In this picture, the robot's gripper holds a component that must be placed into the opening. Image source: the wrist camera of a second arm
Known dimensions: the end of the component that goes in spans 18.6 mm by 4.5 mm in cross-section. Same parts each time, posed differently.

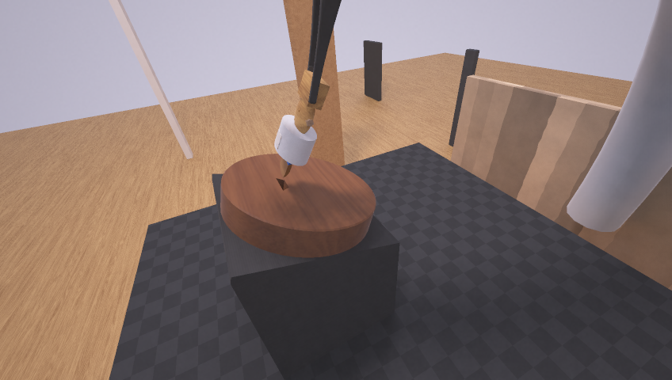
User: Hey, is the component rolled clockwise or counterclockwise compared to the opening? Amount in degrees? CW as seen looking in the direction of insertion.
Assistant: 3.2 degrees clockwise
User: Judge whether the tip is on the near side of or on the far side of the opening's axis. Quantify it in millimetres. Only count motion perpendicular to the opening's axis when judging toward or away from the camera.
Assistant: 5 mm to the near side
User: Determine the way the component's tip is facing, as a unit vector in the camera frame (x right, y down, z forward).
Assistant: [-0.40, 0.79, 0.47]
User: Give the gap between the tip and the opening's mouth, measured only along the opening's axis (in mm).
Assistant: 12

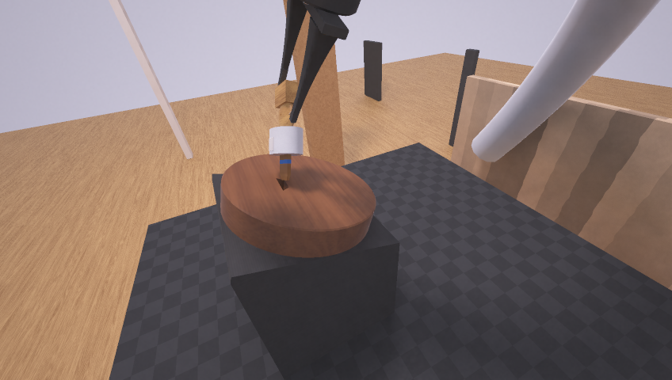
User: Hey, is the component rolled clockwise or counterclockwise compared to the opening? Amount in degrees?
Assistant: 2.0 degrees counterclockwise
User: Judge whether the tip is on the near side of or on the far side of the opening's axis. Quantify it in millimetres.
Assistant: 1 mm to the far side
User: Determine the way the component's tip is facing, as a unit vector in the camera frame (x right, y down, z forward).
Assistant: [-0.01, 1.00, 0.04]
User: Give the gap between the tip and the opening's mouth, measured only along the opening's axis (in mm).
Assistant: 4

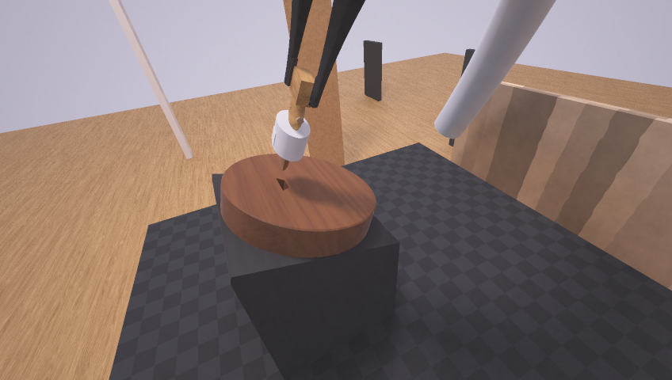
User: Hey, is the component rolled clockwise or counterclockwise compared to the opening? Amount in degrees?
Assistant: 6.3 degrees clockwise
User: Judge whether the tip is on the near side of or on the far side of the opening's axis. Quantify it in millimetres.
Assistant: 7 mm to the far side
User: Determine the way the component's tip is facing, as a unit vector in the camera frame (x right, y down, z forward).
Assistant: [-0.33, 0.74, 0.59]
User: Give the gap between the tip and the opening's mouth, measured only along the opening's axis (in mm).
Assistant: 13
